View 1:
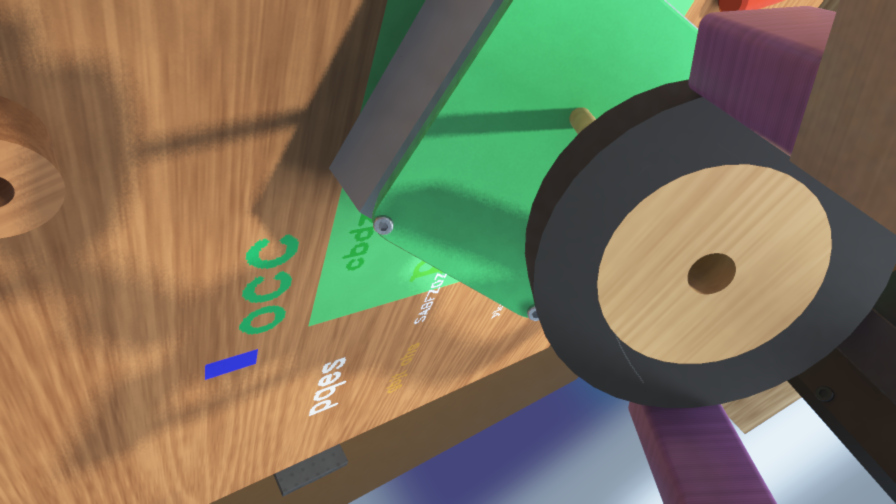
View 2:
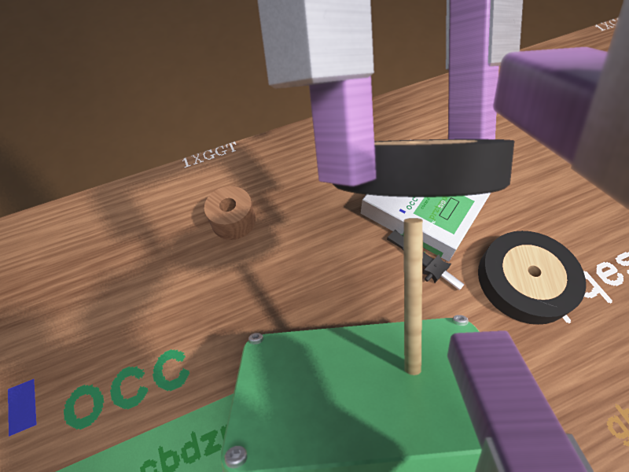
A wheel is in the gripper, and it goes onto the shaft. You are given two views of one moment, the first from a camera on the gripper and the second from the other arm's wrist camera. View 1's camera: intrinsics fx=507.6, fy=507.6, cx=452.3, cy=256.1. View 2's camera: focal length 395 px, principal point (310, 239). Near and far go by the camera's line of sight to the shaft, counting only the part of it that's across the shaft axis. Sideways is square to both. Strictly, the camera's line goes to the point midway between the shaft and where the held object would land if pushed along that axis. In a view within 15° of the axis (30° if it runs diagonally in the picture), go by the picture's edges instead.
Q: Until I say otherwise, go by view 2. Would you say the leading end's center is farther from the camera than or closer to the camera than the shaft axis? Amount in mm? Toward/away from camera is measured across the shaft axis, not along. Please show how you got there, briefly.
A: View 2: leading end at (416, 183), shaft at (413, 220)
View 1: leading end at (678, 238), shaft at (644, 202)
Let g be the gap along the axis, d the offset away from view 2's camera, and s the offset to the right in view 2
s ≈ 1.0 mm
In view 2 it looks 11.8 mm out along the axis: 0.96 g + 0.28 d = 11.8
In view 1 it looks 8.6 mm out along the axis: 0.52 g - 0.85 d + 0.03 s = 8.6
Solving: g = 12.9 mm, d = -2.2 mm
So: 2.2 mm closer

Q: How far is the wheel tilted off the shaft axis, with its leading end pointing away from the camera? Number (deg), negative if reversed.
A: -3
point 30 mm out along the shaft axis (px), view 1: (710, 287)
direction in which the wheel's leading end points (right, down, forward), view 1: [0.02, -0.45, 0.89]
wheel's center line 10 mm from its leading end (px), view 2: (417, 152)
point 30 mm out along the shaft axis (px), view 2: (413, 129)
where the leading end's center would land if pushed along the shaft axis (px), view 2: (416, 221)
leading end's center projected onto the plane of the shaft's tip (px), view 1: (654, 207)
